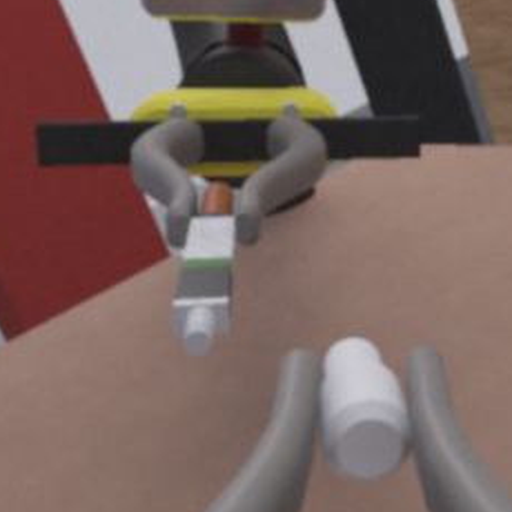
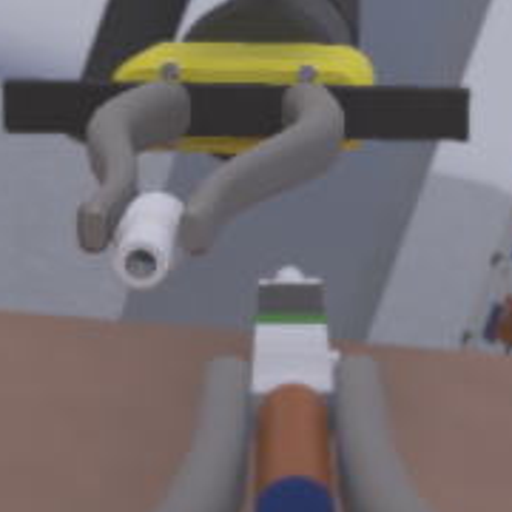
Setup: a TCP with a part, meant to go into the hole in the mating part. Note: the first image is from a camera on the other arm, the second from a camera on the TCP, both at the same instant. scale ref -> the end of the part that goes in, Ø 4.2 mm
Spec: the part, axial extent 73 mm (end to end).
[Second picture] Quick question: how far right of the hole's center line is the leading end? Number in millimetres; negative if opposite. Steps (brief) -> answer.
Leading end at (289, 280), hole at (140, 264)
Gap along the axis ≈ 9.7 mm
Pushed straight in, it lands at (289, 260)
Its miss has a component of 145.1 px right
Scale that way ≈ 6.7 px/mm
Offset = 145.1 / 6.7 = 21.7 mm
Final answer: 21.7

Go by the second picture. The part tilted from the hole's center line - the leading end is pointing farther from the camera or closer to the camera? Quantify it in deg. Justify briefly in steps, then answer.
Leading end at (289, 280)
50 mm back along its center line: (292, 411)
If it were straight, that would be at (289, 433)
The difference has a component of 21.5 px closer to the camera
At about 9.25 px/mm, that's 21.5 / 9.25 = 2.3 mm
Its tail end leans asin(2.3 / 50) = 3° that way, so its leading end points farther from the camera
Final answer: 3° farther
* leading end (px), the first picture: (197, 343)
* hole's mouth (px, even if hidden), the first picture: (352, 363)
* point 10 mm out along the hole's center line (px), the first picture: (347, 335)
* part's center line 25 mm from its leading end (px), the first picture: (206, 279)
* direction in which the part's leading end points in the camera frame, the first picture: [0.19, 0.28, -0.94]
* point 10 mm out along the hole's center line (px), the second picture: (131, 285)
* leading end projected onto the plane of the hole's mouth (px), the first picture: (192, 371)
